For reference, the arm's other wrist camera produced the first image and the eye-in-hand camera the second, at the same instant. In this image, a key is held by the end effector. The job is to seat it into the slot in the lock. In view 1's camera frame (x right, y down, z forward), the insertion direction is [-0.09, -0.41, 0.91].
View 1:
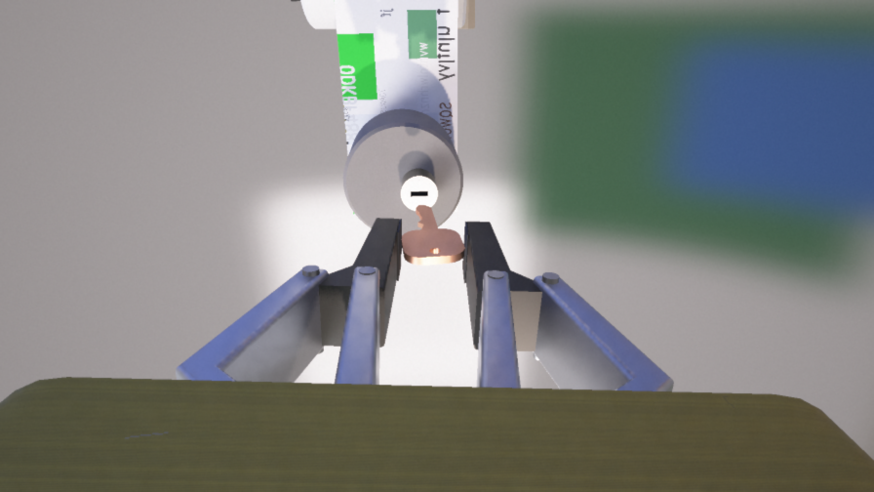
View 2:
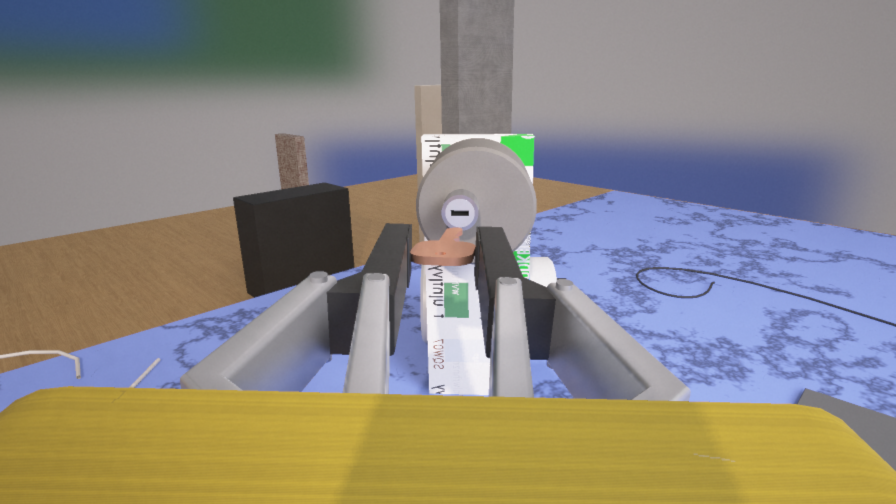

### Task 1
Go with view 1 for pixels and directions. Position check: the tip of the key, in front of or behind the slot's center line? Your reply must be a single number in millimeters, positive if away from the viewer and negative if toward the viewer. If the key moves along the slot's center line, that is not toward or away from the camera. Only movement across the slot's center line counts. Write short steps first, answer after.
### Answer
View 1: tip at (421, 206), slot at (419, 193)
View 2: tip at (457, 229), slot at (459, 213)
Let g be the gap along the axis, d the offset away from view 1's camera, and s the offset to the right in view 1
s ≈ 0.2 mm
In view 1 it looks 5.6 mm out along the axis: 0.32 g + 0.95 d = 5.6
In view 2 it looks 7.2 mm out along the axis: 0.26 g - 0.93 d + 0.26 s = 7.2
Solving: g = 22.0 mm, d = -1.5 mm
So: -1.5
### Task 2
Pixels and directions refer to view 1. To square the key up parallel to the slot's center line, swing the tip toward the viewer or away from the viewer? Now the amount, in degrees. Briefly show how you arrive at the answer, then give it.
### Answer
Tip at (421, 206)
30 mm back along its center line: (430, 237)
If it were straight, that would be at (423, 233)
The difference has a component of 4.5 px away from the viewer
At about 2.4 px/mm, that's 4.5 / 2.4 = 1.9 mm
Its rear end leans asin(1.9 / 30) = 4° that way, so its tip points toward the viewer
So: away, 4°
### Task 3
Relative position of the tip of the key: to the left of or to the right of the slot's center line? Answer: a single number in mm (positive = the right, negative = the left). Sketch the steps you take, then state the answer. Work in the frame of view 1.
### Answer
Tip at (421, 206), slot at (419, 193)
Gap along the axis ≈ 22.2 mm
Pushed straight in, it lands at (419, 190)
Its miss has a component of 0.4 px to the right
Scale that way ≈ 2.1 px/mm
Offset = 0.4 / 2.1 = 0.2 mm
So: 0.2
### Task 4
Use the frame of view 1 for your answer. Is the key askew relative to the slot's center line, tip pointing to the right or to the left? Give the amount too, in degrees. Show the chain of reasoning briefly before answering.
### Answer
Tip at (421, 206)
30 mm back along its center line: (430, 237)
If it were straight, that would be at (423, 233)
The difference has a component of 5.8 px to the right
At about 2.62 px/mm, that's 5.8 / 2.62 = 2.2 mm
Its rear end leans asin(2.2 / 30) = 4° that way, so its tip points to the left
So: left, 4°
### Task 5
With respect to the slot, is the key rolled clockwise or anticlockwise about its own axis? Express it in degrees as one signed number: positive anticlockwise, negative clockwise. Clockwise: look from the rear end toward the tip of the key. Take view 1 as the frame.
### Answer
0
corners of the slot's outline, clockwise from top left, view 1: (410, 191), (428, 190), (428, 196), (410, 196)
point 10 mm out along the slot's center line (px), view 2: (458, 218)
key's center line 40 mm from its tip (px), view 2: (442, 255)
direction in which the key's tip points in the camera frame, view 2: [0.13, -0.26, 0.96]
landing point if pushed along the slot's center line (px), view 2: (459, 216)
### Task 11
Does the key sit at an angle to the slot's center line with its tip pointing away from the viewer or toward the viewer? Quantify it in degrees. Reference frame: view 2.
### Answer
away, 2°
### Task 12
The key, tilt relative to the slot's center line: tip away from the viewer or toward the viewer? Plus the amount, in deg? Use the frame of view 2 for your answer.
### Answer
away, 2°
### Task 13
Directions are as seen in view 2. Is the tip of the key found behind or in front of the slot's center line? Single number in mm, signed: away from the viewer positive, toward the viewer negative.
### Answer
1.6
